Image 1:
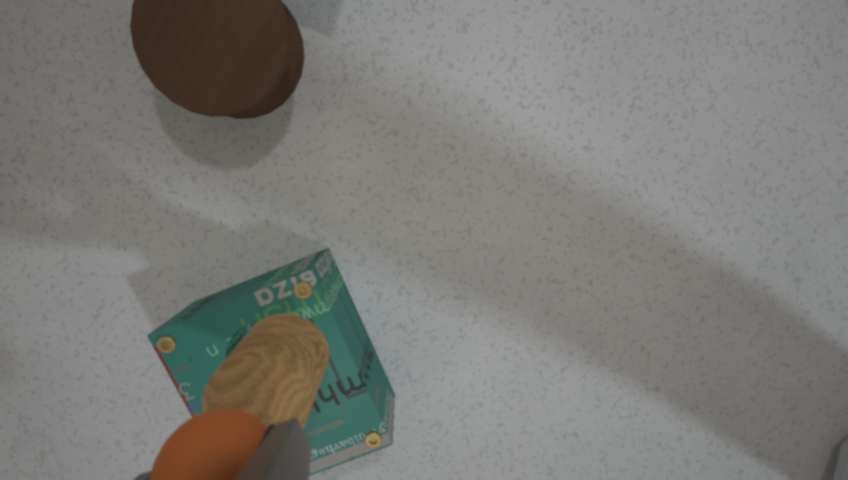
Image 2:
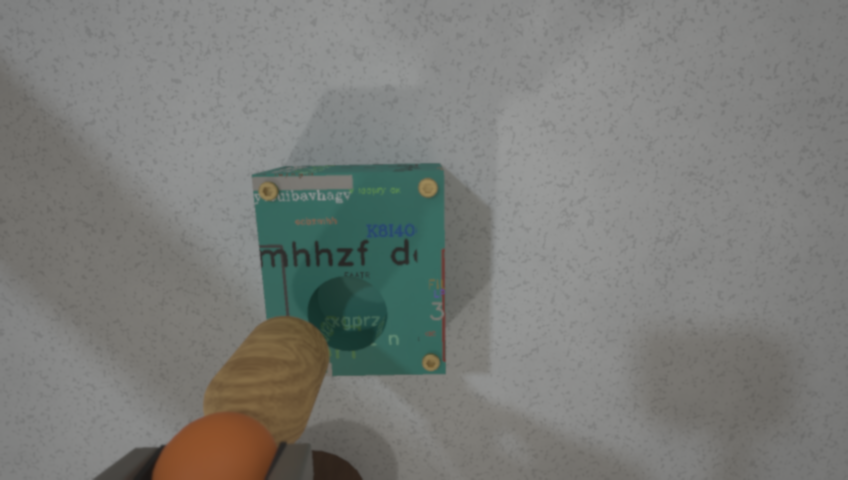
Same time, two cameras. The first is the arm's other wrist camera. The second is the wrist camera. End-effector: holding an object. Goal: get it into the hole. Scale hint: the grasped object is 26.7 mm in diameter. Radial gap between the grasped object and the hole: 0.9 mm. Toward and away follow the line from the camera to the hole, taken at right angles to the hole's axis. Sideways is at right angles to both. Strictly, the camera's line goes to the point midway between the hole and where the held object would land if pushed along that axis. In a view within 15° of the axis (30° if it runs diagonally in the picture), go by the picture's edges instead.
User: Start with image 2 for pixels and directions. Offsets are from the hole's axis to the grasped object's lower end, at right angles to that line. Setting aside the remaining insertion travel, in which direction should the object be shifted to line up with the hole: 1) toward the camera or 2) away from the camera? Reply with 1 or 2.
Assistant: 1
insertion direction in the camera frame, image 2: [0.00, -0.23, 0.97]
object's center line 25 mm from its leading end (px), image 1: (261, 395)
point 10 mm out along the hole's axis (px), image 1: (256, 371)
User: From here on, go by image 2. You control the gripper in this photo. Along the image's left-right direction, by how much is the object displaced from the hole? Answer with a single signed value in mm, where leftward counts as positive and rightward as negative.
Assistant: +12 mm
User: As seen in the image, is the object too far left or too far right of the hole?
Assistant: Too far left
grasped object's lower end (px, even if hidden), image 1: (286, 352)
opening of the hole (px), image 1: (265, 358)
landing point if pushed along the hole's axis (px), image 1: (300, 329)
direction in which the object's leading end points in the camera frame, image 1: [-0.02, -0.21, 0.98]
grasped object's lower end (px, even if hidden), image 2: (287, 354)
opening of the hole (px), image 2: (347, 314)
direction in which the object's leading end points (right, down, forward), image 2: [-0.02, -0.21, 0.98]
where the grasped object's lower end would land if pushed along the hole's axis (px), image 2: (302, 329)
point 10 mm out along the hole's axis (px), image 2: (342, 326)
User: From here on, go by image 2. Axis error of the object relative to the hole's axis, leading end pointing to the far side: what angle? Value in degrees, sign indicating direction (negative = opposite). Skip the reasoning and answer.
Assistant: 1
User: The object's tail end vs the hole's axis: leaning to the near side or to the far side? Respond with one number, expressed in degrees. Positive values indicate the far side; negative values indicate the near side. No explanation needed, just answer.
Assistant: -1
